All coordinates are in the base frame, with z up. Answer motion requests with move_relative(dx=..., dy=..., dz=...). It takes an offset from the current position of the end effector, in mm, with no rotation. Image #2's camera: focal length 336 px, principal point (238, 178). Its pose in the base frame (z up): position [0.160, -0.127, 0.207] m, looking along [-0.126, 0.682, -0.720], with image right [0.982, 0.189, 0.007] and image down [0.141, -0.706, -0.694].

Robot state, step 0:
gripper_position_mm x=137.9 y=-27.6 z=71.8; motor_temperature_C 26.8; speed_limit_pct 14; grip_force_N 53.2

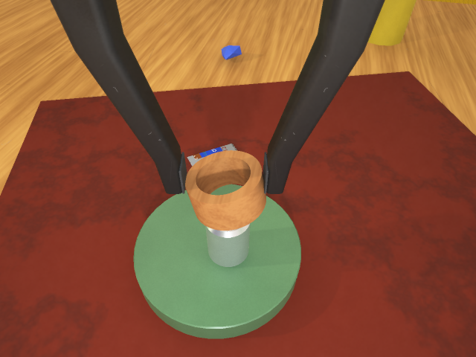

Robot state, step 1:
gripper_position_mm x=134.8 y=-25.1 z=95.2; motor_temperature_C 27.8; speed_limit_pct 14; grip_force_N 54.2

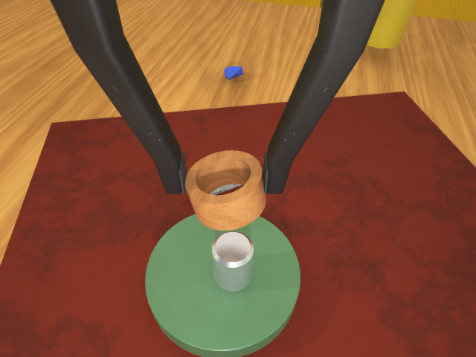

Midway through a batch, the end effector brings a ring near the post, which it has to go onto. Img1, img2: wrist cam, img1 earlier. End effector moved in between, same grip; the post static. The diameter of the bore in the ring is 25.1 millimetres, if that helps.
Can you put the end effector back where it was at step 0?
move_relative(dx=3.1, dy=-2.5, dz=-23.4)
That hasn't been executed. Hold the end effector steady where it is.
move_relative(dx=0.0, dy=0.0, dz=0.0)
